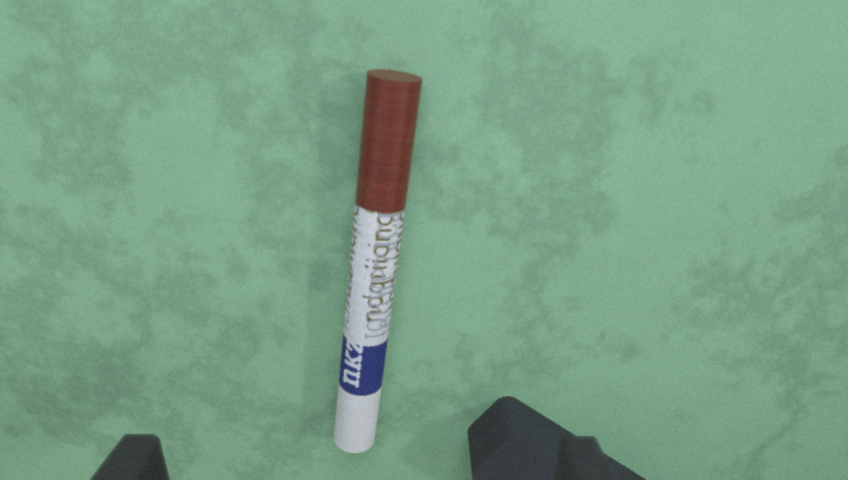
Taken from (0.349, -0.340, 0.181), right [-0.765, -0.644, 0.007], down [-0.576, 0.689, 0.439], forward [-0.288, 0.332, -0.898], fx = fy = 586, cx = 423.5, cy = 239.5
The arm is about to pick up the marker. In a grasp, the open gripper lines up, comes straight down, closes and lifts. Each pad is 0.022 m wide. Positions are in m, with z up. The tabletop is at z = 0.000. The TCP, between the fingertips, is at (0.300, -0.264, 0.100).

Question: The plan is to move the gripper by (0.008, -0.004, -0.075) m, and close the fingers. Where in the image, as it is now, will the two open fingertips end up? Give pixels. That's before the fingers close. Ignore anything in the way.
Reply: (247, 254) and (492, 256)

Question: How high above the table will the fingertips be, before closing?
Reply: 0.026 m

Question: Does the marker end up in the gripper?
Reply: No.

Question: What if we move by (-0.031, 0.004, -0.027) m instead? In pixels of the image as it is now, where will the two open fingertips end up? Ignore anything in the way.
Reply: (313, 456) and (605, 457)

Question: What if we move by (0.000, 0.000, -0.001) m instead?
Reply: (171, 474) and (553, 475)

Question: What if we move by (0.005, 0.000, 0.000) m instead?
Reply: (147, 466) and (536, 467)

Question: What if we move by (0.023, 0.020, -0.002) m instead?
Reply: (14, 471) and (392, 472)
